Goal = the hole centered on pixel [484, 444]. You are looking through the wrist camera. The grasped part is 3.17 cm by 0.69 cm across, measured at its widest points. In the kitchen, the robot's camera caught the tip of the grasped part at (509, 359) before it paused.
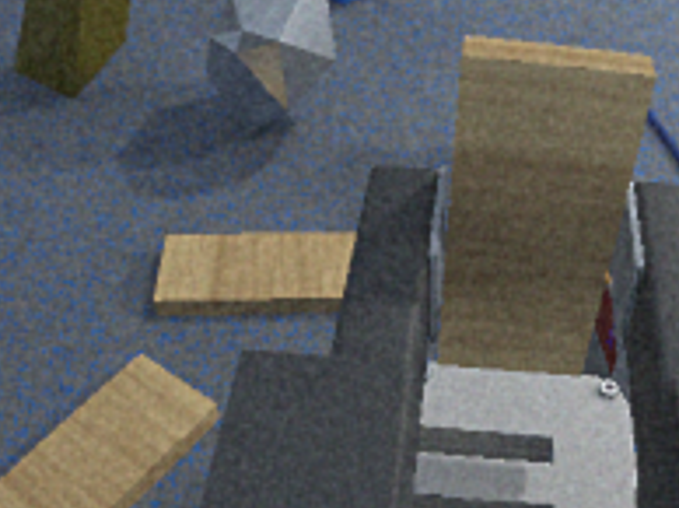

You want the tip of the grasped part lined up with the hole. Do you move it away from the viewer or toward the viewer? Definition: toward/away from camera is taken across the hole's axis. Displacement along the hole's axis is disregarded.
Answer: toward
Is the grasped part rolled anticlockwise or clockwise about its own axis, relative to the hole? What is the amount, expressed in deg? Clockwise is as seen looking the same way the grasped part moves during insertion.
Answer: 0.0 deg
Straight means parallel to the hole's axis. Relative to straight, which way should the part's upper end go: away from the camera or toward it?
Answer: Its upper end should go away from the camera.
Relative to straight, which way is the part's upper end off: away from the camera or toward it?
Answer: Its upper end is off toward the camera.
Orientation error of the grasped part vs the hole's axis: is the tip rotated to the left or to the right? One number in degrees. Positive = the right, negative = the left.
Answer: 1.0
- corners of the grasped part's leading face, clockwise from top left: (440, 342), (579, 353), (580, 376), (437, 365)
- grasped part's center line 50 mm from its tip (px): (538, 183)
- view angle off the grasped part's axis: 40.3 deg
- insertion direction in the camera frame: [-0.14, 0.74, 0.65]
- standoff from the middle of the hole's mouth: 20.8 mm
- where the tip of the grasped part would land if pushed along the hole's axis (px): (499, 416)
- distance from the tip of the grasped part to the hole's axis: 9.4 mm
